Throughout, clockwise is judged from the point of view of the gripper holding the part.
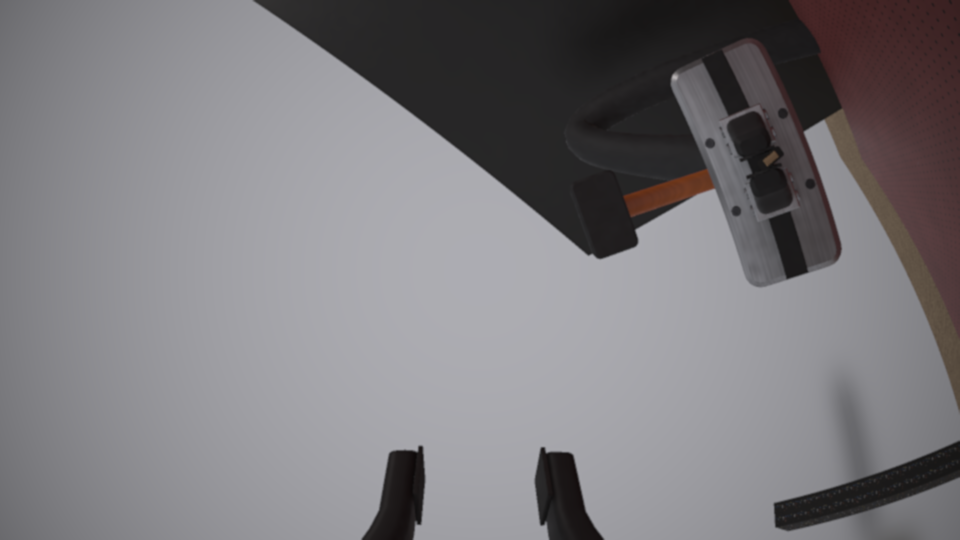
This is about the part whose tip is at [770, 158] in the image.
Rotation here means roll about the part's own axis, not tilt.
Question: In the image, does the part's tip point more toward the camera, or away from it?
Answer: toward

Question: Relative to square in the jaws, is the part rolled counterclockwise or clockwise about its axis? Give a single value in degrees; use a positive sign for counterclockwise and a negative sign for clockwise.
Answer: -16.7

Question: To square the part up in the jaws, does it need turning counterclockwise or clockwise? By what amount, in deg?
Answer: counterclockwise, 16.7°
